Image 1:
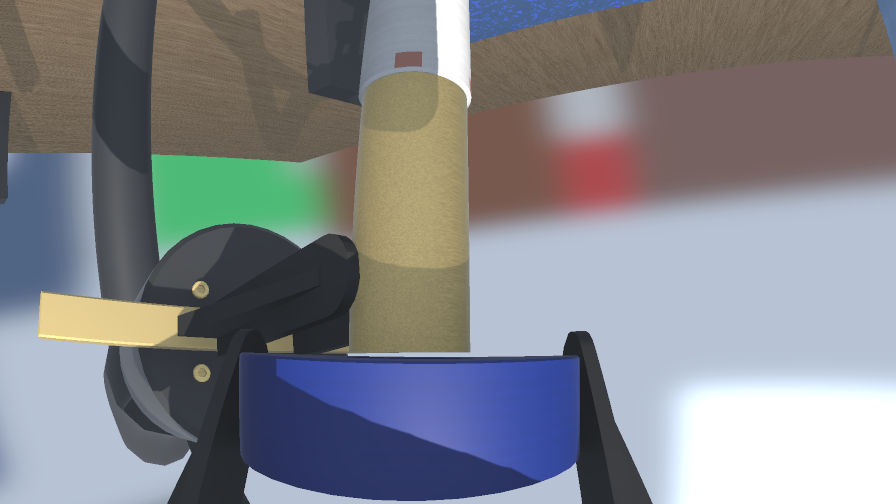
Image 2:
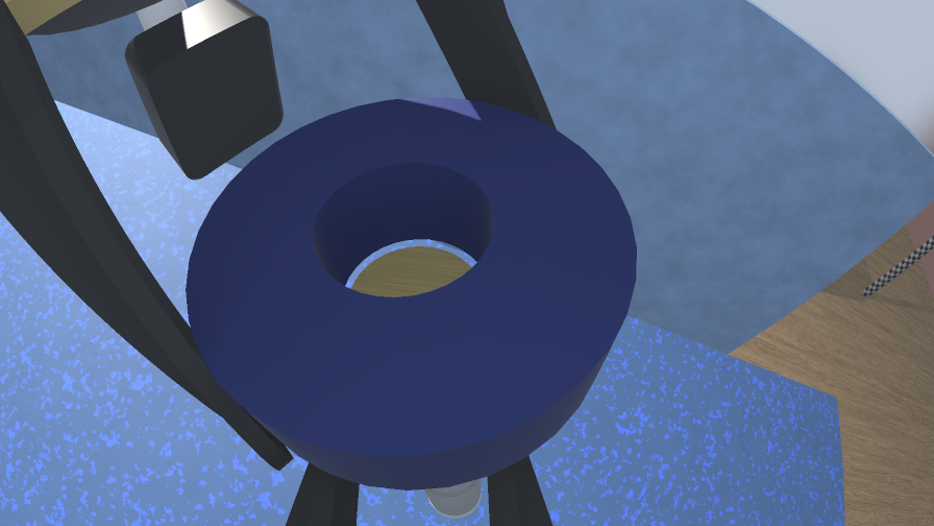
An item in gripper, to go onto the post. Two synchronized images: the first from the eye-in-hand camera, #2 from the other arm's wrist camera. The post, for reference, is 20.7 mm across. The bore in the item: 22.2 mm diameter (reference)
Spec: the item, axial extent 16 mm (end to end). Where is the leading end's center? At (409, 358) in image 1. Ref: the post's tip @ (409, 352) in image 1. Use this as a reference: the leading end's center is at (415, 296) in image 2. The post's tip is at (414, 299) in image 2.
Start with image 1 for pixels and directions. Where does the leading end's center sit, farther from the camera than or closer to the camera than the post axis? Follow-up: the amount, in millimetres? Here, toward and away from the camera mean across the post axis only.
0 mm
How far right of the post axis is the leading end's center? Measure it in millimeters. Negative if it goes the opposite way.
0
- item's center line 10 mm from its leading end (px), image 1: (409, 416)
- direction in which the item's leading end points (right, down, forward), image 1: [-0.01, -0.98, 0.21]
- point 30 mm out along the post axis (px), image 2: (386, 132)
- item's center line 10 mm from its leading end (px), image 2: (407, 252)
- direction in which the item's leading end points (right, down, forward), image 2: [0.00, 0.61, 0.79]
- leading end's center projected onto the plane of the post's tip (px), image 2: (415, 299)
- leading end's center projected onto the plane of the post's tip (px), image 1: (409, 352)
